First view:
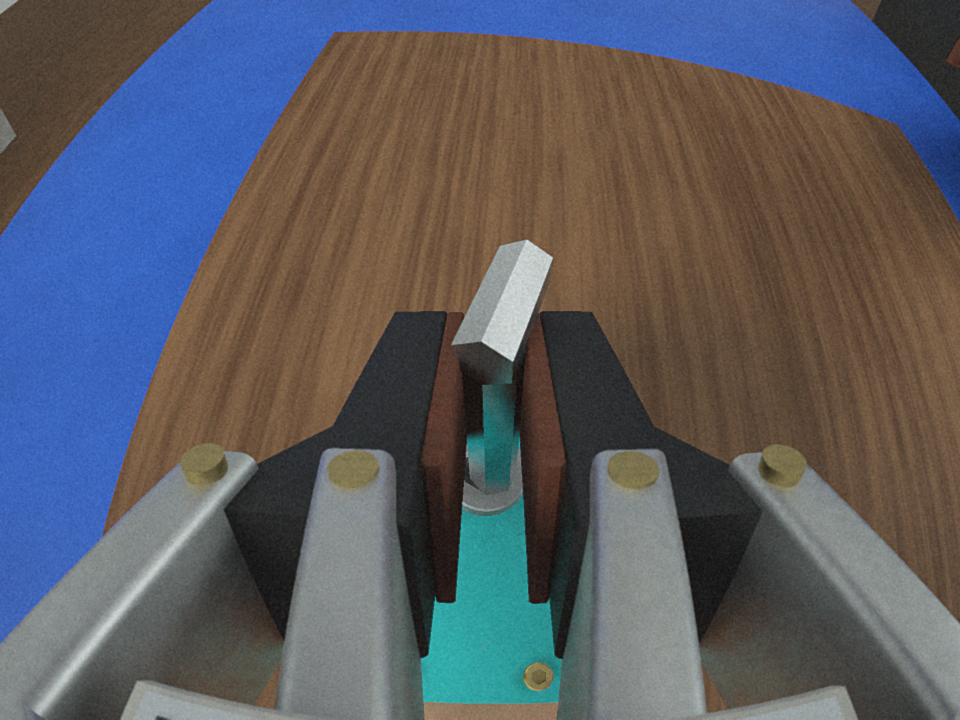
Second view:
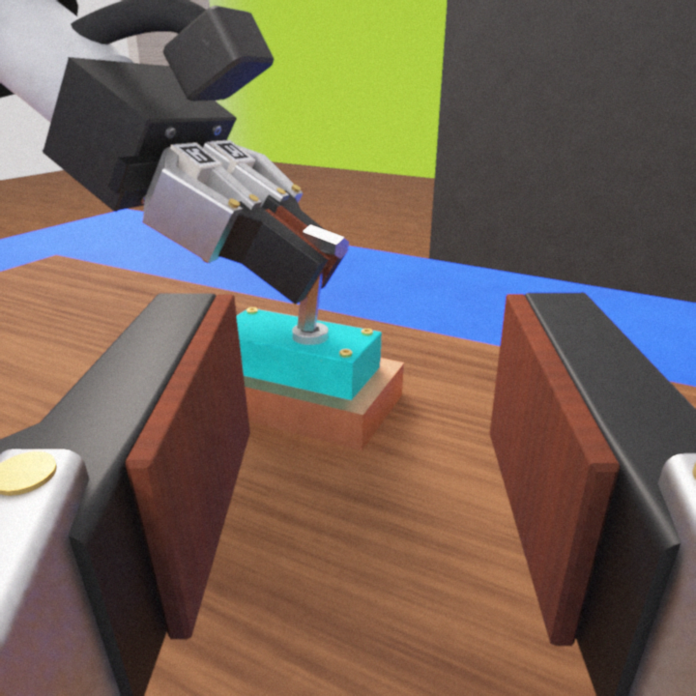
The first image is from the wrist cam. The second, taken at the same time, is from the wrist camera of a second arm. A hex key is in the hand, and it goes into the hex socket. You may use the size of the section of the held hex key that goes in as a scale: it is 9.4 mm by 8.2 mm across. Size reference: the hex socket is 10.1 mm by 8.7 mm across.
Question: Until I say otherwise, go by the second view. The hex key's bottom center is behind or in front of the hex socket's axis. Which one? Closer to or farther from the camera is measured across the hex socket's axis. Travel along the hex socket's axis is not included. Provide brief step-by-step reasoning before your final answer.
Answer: The second view: bottom at [306, 328], hex socket at [310, 329]
The first view: bottom at [493, 475], hex socket at [486, 470]
Let g be the gap along the axis, d the offset away from the second view's camera, and s the offset to the right in the second view
s ≈ -1.9 mm
In the second view it looks 0.3 mm out along the axis: 0.92 g + 0.4 d = 0.3
In the first view it looks 1.6 mm across the axis (right is positive): -0.82 d - 0.57 s = 1.6
Solving: g = 0.6 mm, d = -0.6 mm
Answer: in front

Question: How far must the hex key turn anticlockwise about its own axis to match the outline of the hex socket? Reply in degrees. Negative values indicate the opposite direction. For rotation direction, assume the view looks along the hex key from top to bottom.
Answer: 18

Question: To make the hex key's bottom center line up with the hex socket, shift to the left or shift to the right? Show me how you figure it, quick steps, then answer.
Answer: Bottom at [306, 328], hex socket at [310, 329]
Gap along the axis ≈ 0.6 mm
Pushed straight in, it lands at [306, 329]
Its miss has a component of 3.9 px to the left
Scale that way ≈ 2.12 px/mm
Offset = 3.9 / 2.12 = 1.8 mm
Answer: right

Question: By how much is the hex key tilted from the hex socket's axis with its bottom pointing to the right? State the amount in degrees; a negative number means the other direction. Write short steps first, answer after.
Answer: Bottom at [306, 328]
30 mm back along its center line: [313, 268]
If it were straight, that would be at [305, 267]
The difference has a component of 8.3 px to the right
At about 2.22 px/mm, that's 8.3 / 2.22 = 3.7 mm
Its top leans asin(3.7 / 30) = 7° that way, so its bottom points to the left
Answer: -7

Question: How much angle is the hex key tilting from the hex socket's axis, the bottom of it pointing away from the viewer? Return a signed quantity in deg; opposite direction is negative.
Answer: 0

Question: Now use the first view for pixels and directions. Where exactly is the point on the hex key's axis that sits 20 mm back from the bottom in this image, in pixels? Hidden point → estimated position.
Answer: [493, 426]

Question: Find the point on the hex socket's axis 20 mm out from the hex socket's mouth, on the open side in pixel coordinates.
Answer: [491, 432]

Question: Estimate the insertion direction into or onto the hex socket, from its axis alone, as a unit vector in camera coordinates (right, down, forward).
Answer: [-0.03, 0.51, 0.86]

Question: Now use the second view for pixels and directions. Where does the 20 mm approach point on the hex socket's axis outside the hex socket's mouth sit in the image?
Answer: [309, 289]

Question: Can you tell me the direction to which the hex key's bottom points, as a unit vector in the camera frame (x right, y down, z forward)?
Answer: [-0.13, 0.90, 0.42]

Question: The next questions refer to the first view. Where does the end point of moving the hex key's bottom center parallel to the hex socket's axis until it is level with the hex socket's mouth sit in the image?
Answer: [493, 476]

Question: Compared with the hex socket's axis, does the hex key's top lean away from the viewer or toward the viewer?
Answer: away

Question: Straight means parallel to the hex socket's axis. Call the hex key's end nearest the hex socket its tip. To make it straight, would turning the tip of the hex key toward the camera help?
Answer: No
